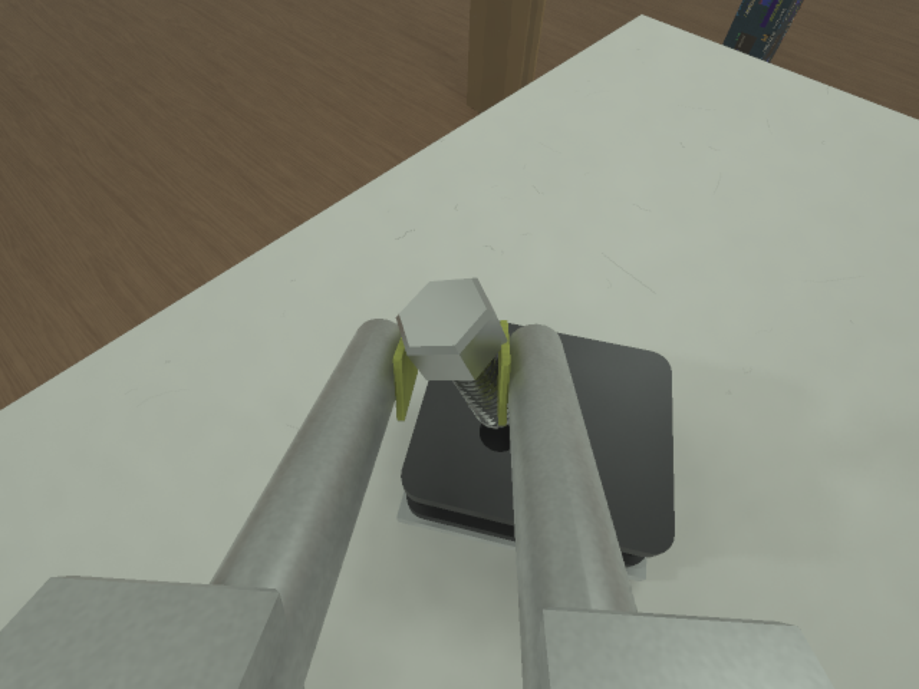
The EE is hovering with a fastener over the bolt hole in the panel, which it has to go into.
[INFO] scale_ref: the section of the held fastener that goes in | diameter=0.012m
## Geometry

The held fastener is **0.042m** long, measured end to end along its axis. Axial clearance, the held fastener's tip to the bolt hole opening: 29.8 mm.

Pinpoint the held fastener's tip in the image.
[497, 408]
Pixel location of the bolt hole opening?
[499, 432]
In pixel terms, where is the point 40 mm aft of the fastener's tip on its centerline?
[444, 317]
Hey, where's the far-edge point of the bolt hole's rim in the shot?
[503, 414]
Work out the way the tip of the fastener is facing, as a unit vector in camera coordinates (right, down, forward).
[0.33, 0.56, 0.76]
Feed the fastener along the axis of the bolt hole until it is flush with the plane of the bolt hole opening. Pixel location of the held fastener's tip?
[489, 448]
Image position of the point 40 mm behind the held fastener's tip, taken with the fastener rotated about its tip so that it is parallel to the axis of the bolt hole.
[516, 320]
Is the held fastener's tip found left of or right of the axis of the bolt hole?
Left
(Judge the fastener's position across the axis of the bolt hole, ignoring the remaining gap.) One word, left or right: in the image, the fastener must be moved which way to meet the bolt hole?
right
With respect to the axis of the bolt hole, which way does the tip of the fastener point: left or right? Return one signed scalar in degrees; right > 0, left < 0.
20.6
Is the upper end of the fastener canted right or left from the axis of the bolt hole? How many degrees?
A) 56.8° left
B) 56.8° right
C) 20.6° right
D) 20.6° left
D
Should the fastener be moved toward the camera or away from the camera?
away from the camera
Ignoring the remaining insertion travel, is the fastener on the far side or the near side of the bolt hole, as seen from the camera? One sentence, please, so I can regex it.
It is on the near side.
